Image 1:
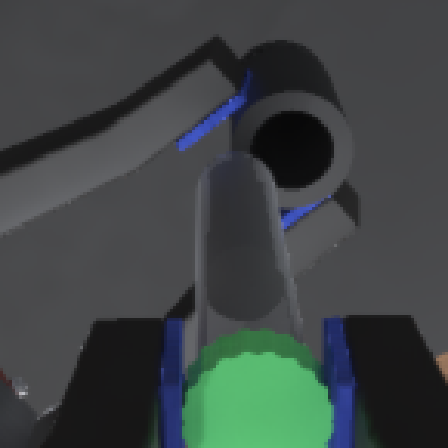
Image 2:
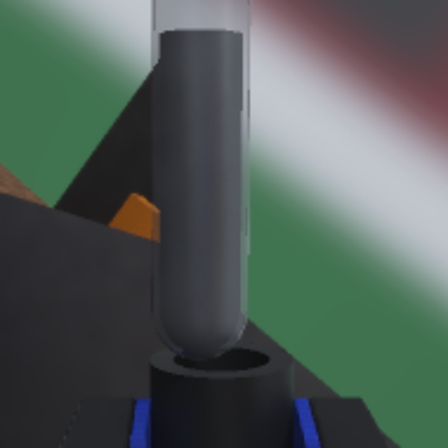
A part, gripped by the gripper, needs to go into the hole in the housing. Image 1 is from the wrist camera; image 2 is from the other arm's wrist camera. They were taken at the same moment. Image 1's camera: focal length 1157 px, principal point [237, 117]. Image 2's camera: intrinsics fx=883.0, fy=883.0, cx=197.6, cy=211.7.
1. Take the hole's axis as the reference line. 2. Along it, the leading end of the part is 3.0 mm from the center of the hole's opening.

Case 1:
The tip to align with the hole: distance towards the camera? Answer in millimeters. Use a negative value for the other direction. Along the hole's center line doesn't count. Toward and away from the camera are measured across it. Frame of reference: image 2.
-11.3
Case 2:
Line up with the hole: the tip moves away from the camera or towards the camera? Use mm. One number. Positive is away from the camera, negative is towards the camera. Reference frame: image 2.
11.3
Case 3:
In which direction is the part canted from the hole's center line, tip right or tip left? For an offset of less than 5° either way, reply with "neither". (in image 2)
neither
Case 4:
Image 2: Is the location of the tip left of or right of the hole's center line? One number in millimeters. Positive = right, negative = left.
-3.4
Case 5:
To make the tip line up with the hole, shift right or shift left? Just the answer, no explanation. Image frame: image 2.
Right
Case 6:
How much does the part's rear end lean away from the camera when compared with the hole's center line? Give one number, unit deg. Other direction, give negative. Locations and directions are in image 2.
0
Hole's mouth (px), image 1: [292, 150]
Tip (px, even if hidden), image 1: [234, 179]
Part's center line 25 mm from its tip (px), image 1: [239, 227]
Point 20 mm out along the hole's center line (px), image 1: [299, 185]
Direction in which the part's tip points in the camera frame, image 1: [-0.03, -0.27, 0.96]
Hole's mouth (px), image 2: [221, 358]
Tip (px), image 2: [199, 357]
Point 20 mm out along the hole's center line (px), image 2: [220, 236]
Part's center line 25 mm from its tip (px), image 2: [200, 190]
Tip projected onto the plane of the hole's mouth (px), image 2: [199, 377]
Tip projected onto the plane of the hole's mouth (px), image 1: [234, 174]
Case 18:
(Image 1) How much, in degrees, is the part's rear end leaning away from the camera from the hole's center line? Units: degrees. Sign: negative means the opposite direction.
0
